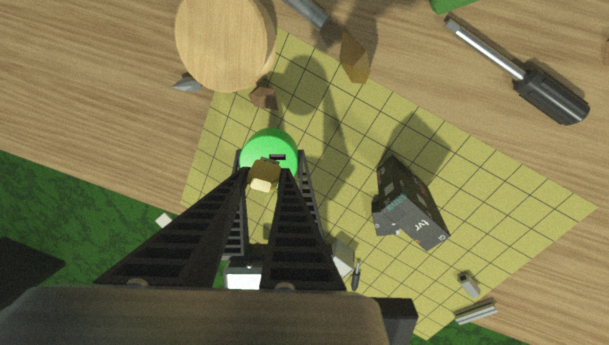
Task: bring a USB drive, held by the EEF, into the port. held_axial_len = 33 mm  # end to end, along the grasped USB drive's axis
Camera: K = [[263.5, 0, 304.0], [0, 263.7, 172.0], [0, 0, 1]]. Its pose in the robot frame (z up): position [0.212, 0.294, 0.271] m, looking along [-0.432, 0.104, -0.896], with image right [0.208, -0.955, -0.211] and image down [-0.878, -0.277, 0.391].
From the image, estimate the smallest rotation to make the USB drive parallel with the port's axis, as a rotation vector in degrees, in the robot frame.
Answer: [1, 0, 0]
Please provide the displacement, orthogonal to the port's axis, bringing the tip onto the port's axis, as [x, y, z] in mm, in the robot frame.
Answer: [-6.0, -3.1, -0.3]
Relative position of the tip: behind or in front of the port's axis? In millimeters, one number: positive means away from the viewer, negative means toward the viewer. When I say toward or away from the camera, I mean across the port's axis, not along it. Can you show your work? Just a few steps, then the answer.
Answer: Tip at [269, 162], port at [277, 157]
Gap along the axis ≈ 26.8 mm
Pushed straight in, it lands at [274, 148]
Its miss has a component of 7.3 px toward the viewer
Scale that way ≈ 1.32 px/mm
Offset = 7.3 / 1.32 = 5.5 mm
=> -5.5
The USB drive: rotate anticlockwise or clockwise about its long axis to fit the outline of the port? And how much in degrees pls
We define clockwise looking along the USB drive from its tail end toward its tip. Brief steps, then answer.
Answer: Across its tip, its midline runs from [260, 159] to [279, 164]
Matched to the port, that would run from [260, 162] to [279, 162]
So it's rolled about 17° clockwise
=> anticlockwise, 17°
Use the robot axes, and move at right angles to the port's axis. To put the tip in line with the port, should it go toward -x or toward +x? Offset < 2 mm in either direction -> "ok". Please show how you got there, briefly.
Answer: Move to the right ≈ 3.8 mm, along [-0.12, -0.97, -0.19]
Move away from the viewer ≈ 5.5 mm, along [-0.99, 0.11, 0.08]
x: 3.8 × -0.12 + 5.5 × -0.99 = -5.9 mm
=> -x
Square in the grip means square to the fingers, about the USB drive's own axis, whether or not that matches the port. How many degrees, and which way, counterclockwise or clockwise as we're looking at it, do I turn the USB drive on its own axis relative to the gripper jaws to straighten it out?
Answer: 15 degrees counterclockwise
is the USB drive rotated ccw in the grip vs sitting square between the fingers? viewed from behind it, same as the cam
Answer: no
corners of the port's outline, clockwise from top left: [268, 154], [285, 154], [286, 160], [269, 160]
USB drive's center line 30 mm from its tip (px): [261, 182]
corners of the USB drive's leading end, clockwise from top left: [261, 156], [280, 161], [278, 168], [259, 162]
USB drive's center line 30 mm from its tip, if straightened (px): [262, 183]
